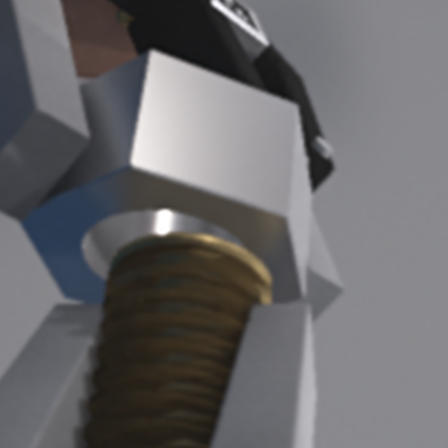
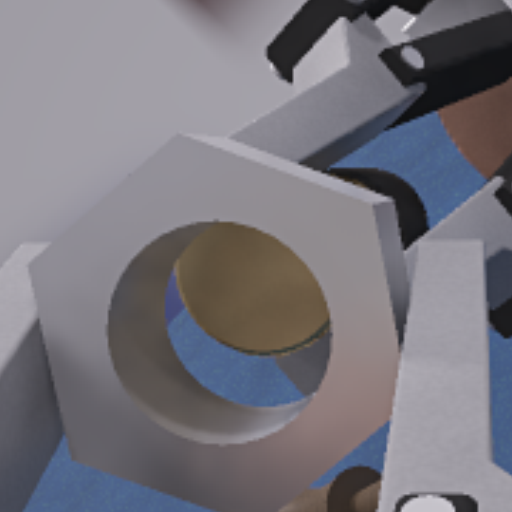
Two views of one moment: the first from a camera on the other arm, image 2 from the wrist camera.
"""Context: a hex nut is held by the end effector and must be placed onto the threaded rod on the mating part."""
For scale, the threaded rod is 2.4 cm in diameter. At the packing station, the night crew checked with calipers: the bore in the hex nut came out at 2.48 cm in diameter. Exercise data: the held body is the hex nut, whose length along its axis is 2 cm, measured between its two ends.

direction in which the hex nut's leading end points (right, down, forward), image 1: [0.00, 0.88, -0.48]
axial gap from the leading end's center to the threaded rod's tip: 4.2 mm
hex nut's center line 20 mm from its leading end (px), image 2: (220, 333)
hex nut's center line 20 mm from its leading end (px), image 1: (184, 154)
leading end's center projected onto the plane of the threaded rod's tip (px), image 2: (269, 307)
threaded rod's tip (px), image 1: (192, 274)
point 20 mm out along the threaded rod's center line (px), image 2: (220, 284)
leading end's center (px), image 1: (168, 260)
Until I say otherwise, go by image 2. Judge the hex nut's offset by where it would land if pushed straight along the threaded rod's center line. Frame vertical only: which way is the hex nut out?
Toward the bottom
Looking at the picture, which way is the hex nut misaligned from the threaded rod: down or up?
Down
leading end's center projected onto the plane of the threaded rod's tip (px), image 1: (165, 284)
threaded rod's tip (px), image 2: (261, 268)
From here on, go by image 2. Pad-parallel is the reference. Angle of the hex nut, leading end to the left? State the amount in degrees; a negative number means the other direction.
0
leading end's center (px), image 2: (261, 311)
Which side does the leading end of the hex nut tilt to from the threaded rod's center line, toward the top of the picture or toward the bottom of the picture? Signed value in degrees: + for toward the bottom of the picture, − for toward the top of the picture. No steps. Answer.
0
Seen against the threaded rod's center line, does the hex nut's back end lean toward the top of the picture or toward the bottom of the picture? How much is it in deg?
0°
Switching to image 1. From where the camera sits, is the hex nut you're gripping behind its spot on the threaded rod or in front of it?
Behind
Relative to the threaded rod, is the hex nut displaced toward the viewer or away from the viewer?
Away from the viewer
